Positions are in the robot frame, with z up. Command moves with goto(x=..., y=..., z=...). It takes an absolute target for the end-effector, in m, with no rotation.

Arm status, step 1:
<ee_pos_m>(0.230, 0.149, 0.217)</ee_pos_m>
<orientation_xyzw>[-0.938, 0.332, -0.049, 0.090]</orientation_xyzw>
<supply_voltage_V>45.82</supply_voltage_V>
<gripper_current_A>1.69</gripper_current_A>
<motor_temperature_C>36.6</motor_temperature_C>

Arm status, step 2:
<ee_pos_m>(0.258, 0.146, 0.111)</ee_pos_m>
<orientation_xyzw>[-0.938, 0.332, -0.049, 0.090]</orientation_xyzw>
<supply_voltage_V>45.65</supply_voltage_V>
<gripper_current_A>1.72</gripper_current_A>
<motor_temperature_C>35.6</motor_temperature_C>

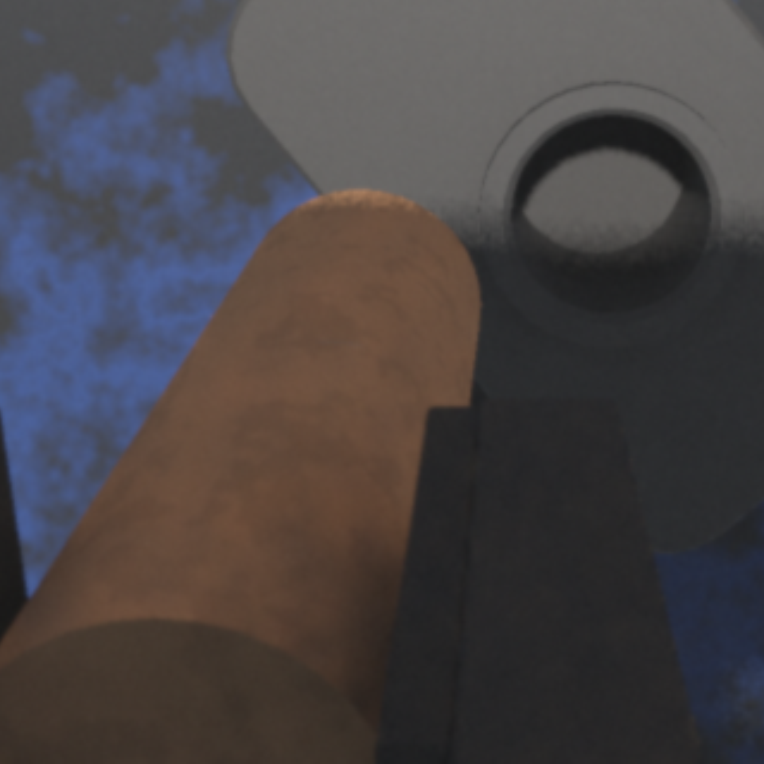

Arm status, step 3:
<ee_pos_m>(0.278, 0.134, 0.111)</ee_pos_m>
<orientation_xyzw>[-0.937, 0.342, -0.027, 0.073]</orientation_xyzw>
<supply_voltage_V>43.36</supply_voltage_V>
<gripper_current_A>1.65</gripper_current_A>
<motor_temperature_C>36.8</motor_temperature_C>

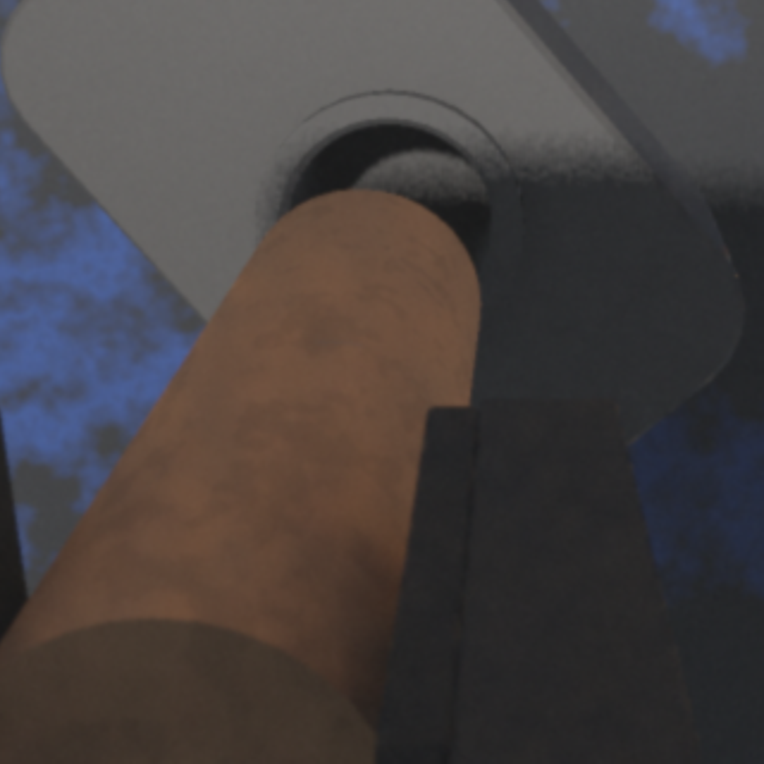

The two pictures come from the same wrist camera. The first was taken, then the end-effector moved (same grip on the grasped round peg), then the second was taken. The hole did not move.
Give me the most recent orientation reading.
[-0.937, 0.342, -0.027, 0.073]

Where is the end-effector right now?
(0.278, 0.134, 0.111)

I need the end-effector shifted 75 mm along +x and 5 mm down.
goto(x=0.353, y=0.134, z=0.106)
